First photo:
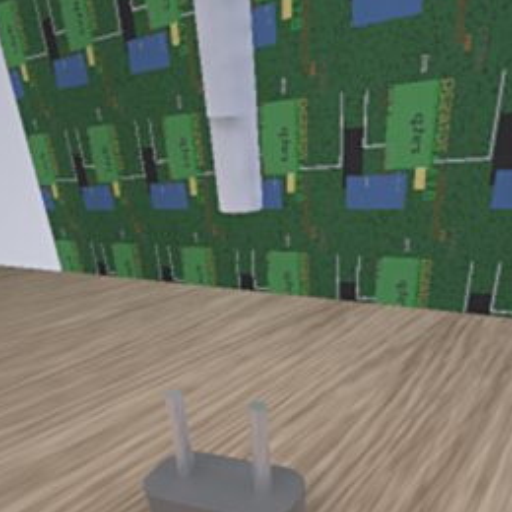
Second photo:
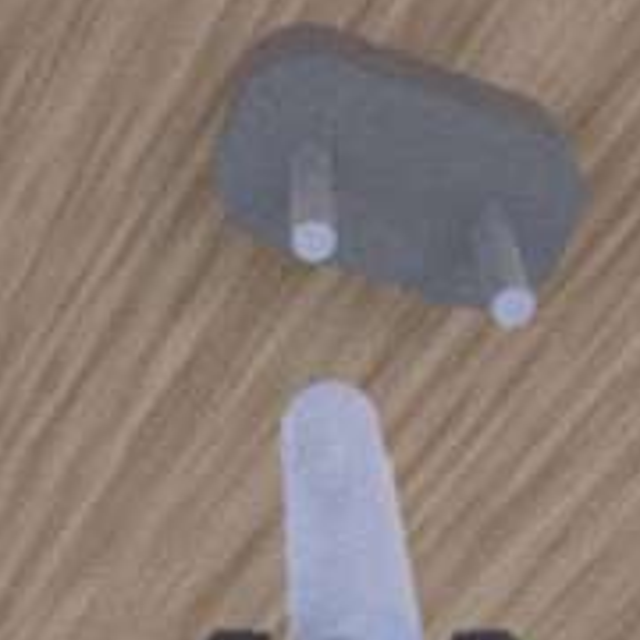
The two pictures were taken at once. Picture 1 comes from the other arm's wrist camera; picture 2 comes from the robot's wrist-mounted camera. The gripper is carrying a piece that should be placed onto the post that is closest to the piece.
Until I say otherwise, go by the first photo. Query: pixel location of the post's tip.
(257, 406)
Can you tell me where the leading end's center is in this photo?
(241, 209)
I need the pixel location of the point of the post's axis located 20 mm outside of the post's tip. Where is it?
(253, 346)
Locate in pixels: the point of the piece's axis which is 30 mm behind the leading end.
(227, 55)
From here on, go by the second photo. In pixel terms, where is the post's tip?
(314, 241)
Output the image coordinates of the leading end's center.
(329, 425)
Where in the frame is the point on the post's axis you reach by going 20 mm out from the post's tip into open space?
(318, 301)
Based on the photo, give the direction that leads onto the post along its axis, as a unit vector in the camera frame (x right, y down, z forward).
[0.02, -0.57, 0.82]
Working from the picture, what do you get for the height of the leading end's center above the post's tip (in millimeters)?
57 mm
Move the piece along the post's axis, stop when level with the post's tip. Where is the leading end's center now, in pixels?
(316, 227)
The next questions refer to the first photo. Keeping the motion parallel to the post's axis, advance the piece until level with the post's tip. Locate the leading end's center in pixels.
(256, 409)
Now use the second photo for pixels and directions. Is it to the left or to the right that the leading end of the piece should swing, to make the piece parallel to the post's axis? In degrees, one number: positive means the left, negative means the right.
-1.0
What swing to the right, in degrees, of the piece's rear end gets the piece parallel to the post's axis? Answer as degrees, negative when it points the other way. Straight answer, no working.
-1.0
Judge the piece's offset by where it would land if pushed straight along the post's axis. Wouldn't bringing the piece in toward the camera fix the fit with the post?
No
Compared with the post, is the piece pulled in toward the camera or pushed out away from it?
Pulled in
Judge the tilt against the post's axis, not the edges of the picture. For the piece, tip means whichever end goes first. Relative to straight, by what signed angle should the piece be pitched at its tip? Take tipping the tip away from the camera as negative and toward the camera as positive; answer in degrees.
+5.9°
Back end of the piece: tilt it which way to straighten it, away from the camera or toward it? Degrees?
Away from the camera, 5.9°
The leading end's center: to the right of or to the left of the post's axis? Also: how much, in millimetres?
0 mm
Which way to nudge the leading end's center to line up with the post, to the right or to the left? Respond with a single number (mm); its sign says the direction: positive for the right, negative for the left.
0
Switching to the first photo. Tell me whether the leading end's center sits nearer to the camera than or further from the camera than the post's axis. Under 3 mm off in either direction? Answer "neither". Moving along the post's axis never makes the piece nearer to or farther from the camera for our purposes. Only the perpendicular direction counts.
neither
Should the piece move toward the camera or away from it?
away
